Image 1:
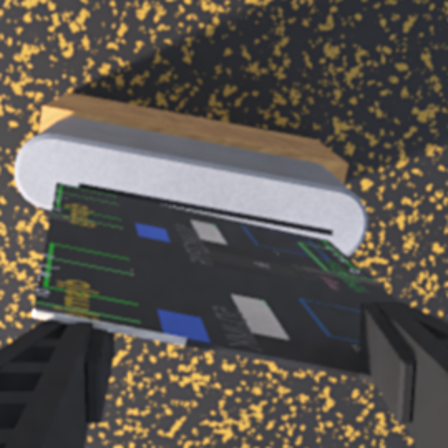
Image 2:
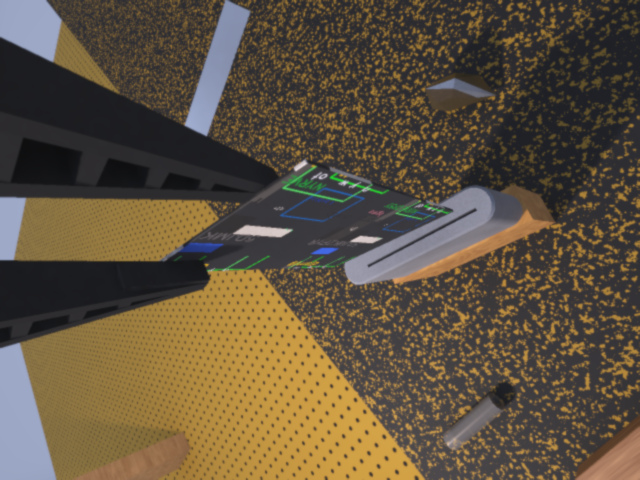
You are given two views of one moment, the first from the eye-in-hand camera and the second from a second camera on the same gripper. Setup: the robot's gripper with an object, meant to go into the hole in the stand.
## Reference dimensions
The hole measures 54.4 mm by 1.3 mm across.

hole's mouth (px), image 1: (206, 209)
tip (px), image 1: (194, 213)
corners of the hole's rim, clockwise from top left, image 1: (83, 183), (328, 229), (327, 235), (82, 189)
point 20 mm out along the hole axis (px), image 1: (209, 227)
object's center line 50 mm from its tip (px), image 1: (232, 278)
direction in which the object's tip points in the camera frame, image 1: [-0.09, -0.28, 0.96]
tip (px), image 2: (389, 240)
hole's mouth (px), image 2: (416, 240)
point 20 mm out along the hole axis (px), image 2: (393, 241)
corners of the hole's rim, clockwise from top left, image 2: (368, 264), (473, 208), (474, 211), (370, 266)
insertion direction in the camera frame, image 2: [0.65, 0.00, 0.76]
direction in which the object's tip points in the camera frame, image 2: [0.58, 0.05, 0.81]
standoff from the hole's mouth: 1.7 cm
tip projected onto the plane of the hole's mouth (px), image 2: (409, 240)
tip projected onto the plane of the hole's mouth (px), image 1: (193, 199)
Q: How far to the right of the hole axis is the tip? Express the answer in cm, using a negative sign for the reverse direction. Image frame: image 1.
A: -0.3
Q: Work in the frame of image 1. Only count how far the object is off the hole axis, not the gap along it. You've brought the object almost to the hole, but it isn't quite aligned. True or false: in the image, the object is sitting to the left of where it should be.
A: True
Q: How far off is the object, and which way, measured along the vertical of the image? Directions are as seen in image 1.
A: 2 mm toward the top
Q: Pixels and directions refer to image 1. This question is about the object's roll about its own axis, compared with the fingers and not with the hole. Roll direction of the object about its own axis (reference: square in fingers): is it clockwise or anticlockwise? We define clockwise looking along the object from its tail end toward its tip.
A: clockwise
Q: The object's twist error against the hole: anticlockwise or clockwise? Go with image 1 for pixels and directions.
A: The twist error is clockwise.
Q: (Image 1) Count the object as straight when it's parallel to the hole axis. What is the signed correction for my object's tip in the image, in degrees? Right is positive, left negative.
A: 5°
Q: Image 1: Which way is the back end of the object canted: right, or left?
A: It's canted right.
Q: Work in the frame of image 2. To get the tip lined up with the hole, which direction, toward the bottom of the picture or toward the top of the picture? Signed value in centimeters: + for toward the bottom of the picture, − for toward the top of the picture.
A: 0.0
